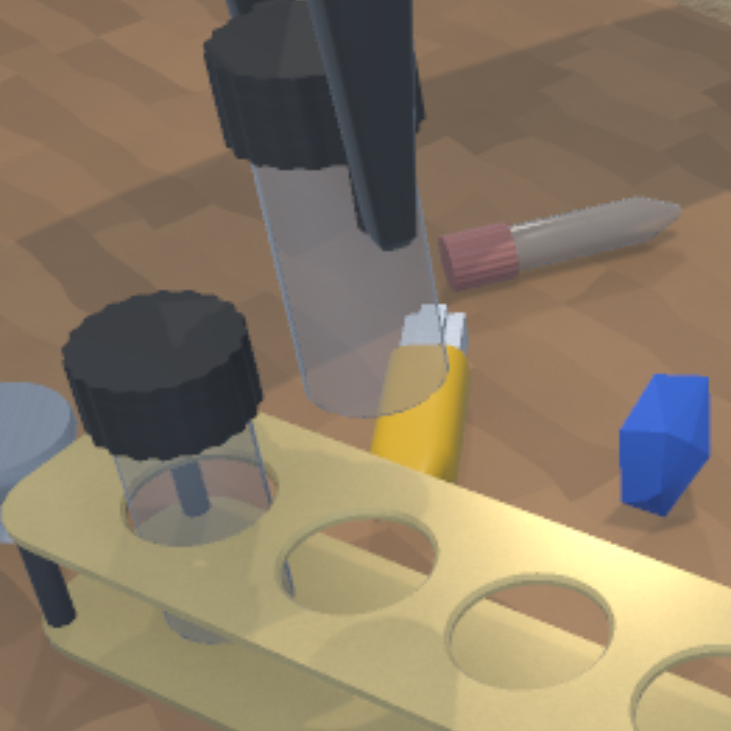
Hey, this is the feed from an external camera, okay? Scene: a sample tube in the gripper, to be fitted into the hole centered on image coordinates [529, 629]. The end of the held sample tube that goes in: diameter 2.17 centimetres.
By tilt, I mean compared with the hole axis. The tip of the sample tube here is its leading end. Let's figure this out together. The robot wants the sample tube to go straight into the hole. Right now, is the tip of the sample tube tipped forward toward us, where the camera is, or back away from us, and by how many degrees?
Forward toward us, 3 degrees.
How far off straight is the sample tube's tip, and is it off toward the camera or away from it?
3°, toward the camera
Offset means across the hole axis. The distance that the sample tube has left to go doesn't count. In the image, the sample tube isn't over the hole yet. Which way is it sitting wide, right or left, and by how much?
Left, 16.1 mm
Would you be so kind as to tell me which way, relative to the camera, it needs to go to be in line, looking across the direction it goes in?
Toward the camera
